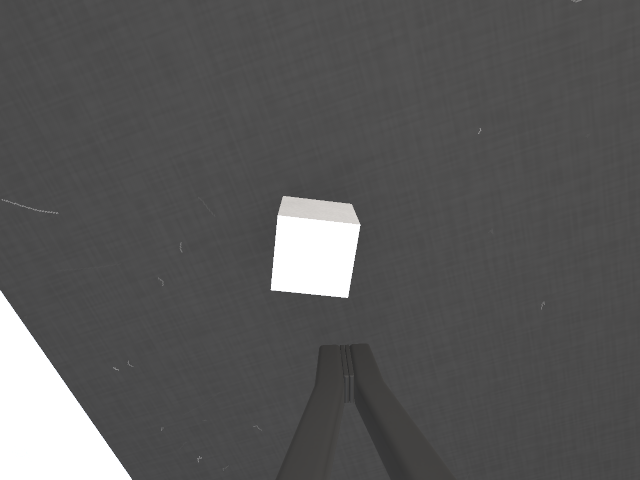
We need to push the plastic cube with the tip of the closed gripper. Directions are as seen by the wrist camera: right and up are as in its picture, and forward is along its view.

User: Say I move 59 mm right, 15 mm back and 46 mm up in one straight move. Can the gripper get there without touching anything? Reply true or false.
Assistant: true

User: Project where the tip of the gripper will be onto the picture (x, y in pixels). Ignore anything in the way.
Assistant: (523, 232)
